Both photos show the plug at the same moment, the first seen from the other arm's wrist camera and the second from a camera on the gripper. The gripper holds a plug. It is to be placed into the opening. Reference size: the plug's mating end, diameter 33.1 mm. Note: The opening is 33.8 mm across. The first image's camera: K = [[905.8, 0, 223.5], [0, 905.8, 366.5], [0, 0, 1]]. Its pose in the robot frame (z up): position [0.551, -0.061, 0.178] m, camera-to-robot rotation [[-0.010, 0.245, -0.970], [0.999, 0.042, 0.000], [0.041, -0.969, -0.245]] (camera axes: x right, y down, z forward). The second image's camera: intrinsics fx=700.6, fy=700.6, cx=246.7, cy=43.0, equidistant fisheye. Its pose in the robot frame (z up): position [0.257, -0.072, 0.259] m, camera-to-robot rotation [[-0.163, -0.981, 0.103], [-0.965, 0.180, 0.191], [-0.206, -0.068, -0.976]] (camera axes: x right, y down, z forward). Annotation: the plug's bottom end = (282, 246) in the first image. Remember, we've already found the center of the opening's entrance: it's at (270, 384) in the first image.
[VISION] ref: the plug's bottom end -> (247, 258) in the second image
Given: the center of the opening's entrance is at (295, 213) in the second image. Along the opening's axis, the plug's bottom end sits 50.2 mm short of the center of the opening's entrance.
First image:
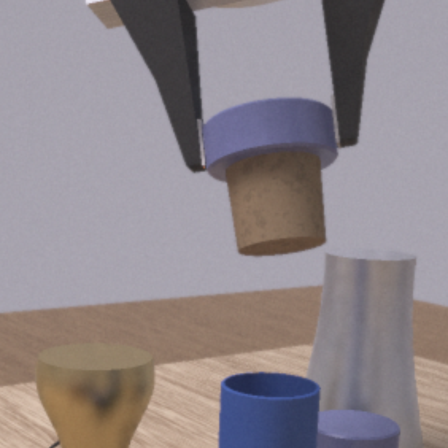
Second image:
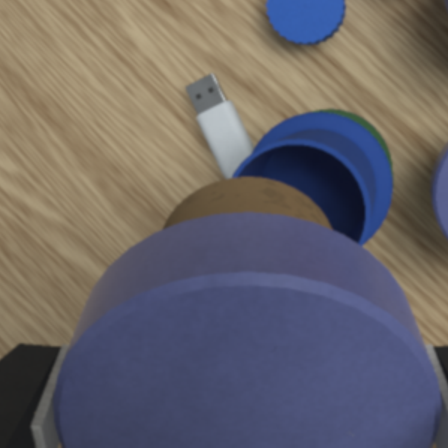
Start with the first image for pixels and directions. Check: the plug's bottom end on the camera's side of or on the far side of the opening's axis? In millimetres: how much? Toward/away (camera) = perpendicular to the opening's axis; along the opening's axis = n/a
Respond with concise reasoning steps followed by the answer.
The first image: leading end at (282, 246), opening at (270, 384)
The second image: leading end at (247, 258), opening at (295, 213)
Let g be the gap along the axis, d the offset away from the first image's camera, and s the offset to the right in the first image
s ≈ 1.3 mm
In the first image it looks 48.3 mm out along the axis: 0.97 g + 0.26 d = 48.3
In the second image it looks -1.4 mm across the axis (right is positive): 0.7 d - 0.71 s = -1.4
Solving: g = 50.0 mm, d = -0.7 mm
So: 0.7 mm to the camera's side
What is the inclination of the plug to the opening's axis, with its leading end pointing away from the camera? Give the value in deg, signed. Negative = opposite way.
-17
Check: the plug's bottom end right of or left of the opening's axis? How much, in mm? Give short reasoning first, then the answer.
Leading end at (282, 246), opening at (270, 384)
Gap along the axis ≈ 50.2 mm
Pushed straight in, it lands at (274, 385)
Its miss has a component of 3.6 px right
Scale that way ≈ 2.75 px/mm
Offset = 3.6 / 2.75 = 1.3 mm
So: 1.3 mm right
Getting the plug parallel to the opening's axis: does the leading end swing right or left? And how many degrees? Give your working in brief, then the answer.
Leading end at (282, 246)
30 mm back along its center line: (272, 162)
If it were straight, that would be at (287, 159)
The difference has a component of 14.5 px left
At about 2.89 px/mm, that's 14.5 / 2.89 = 5.0 mm
Its back end leans asin(5.0 / 30) = 10° that way, so its leading end points right
So: 10° left
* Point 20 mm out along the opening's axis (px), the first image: (273, 330)
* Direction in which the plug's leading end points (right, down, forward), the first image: [0.11, 0.99, -0.06]
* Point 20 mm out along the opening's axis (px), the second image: (282, 229)
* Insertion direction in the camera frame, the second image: [0.21, 0.07, 0.98]
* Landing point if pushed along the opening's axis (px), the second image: (290, 211)
